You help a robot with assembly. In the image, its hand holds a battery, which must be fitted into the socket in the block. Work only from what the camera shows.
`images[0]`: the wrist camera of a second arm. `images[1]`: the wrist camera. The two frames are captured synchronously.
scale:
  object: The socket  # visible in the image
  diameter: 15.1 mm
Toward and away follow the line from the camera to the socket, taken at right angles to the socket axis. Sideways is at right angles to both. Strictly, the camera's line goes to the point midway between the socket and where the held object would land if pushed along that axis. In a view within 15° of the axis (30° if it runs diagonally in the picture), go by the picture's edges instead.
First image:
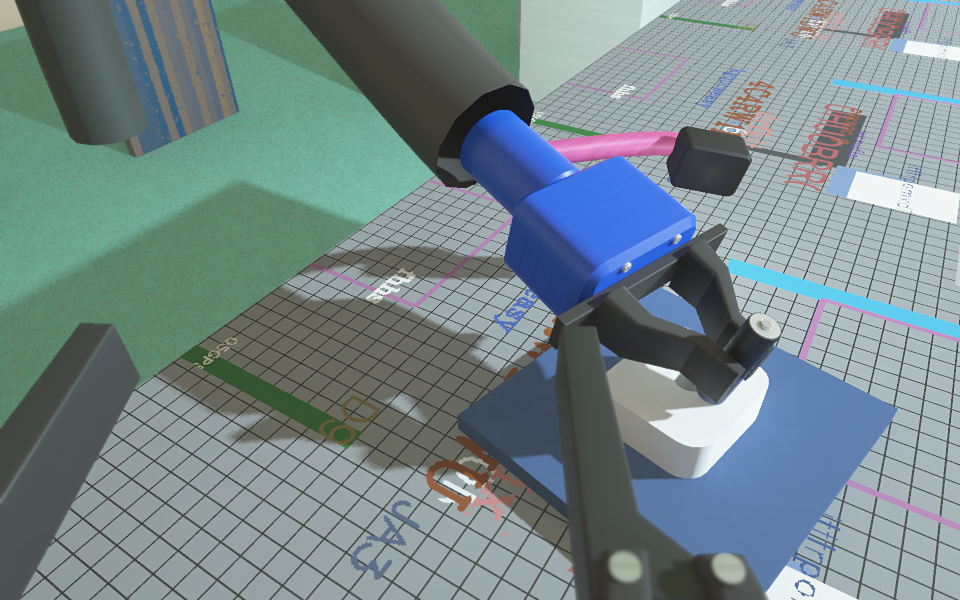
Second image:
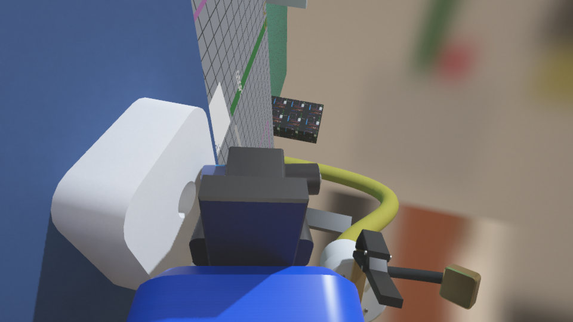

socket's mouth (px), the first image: (690, 379)
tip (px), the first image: (710, 391)
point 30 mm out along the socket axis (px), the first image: (702, 332)
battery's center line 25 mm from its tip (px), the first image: (736, 361)
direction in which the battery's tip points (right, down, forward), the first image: [-0.18, 0.64, 0.75]
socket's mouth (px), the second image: (187, 199)
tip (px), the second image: (203, 181)
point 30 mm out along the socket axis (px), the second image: (259, 214)
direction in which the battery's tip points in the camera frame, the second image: [-1.00, 0.02, -0.08]
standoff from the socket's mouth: 1.9 mm
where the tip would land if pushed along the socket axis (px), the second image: (199, 180)
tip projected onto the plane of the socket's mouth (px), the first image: (709, 394)
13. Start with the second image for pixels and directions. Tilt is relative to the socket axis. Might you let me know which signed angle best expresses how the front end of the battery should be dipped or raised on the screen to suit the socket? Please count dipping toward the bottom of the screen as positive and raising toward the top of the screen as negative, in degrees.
-13°
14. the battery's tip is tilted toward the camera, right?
yes
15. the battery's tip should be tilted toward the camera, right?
no
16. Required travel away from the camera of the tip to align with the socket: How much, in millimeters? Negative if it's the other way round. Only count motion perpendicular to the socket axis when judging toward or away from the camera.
-7.9
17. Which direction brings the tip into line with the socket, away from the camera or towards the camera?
towards
